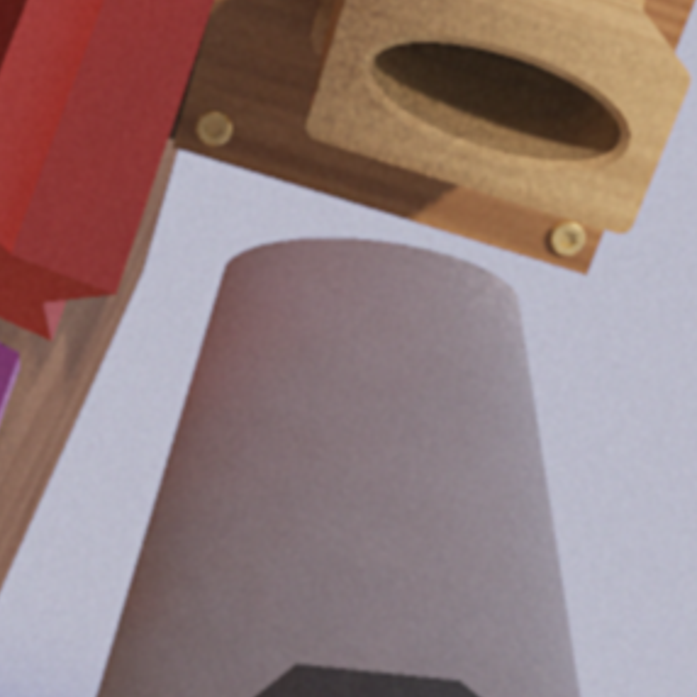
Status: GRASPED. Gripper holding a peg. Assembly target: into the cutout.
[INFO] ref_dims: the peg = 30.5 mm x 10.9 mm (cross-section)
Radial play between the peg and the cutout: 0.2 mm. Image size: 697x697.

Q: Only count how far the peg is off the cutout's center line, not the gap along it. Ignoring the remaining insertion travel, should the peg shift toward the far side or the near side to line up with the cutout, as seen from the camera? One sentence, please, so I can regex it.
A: It should shift toward the near side.
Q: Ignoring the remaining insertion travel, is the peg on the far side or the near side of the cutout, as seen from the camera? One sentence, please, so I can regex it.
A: It is on the far side.
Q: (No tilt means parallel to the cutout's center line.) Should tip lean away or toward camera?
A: away
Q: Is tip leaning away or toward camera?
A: toward
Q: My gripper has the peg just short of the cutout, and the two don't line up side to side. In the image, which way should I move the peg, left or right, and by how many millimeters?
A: Right, 15 mm
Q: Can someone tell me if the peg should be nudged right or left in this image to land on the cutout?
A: It should be nudged right.
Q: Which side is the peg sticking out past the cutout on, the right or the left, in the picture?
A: left
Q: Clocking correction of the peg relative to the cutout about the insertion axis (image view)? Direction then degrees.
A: CW 11 deg
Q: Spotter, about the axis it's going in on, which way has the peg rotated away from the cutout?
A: Counterclockwise
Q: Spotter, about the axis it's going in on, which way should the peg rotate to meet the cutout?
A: Clockwise
